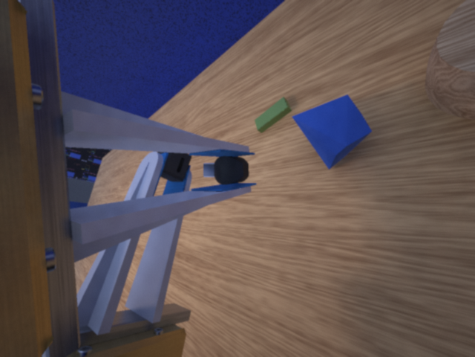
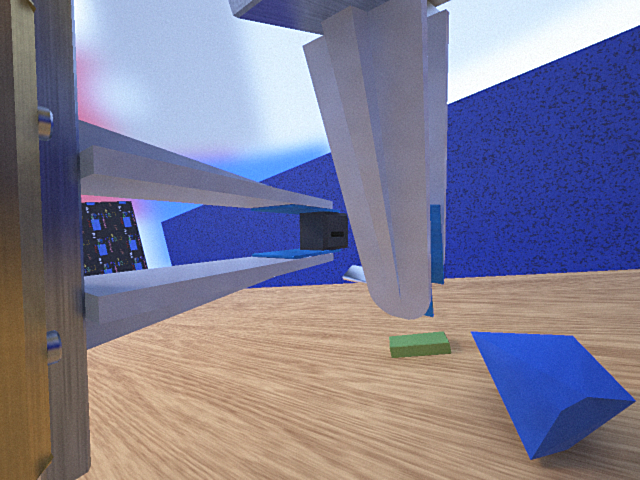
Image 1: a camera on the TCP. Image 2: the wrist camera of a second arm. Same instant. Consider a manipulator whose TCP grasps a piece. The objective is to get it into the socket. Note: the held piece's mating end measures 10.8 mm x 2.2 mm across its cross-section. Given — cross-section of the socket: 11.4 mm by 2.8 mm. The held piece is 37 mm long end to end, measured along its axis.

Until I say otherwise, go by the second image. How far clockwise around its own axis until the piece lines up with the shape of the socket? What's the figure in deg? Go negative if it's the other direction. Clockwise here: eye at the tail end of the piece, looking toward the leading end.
26
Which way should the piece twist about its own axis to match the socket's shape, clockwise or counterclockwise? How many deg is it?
26 deg clockwise
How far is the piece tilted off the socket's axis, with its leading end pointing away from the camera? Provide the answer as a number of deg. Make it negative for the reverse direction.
-1
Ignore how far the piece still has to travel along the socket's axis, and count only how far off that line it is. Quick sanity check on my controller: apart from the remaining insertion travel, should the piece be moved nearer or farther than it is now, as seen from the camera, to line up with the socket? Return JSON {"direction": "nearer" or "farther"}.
{"direction": "nearer"}
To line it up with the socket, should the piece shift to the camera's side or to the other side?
the camera's side
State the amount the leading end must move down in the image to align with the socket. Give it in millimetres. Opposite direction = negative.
-18.0
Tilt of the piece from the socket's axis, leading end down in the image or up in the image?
up
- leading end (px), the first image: [204, 170]
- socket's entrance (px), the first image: [180, 164]
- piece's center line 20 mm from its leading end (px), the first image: [225, 170]
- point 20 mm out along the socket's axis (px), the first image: [200, 163]
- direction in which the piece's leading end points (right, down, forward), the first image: [-0.85, -0.01, 0.52]
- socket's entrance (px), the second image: [337, 234]
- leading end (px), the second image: [348, 272]
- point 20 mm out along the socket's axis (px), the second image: [375, 234]
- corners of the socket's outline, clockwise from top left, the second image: [330, 231], [344, 231], [344, 236], [330, 237]
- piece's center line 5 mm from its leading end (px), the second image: [357, 273]
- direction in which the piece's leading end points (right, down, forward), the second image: [-0.80, -0.08, 0.60]
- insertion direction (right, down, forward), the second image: [-0.80, 0.00, 0.61]
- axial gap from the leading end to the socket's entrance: 2.7 mm
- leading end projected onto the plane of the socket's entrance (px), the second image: [343, 271]
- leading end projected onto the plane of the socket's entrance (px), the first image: [201, 170]
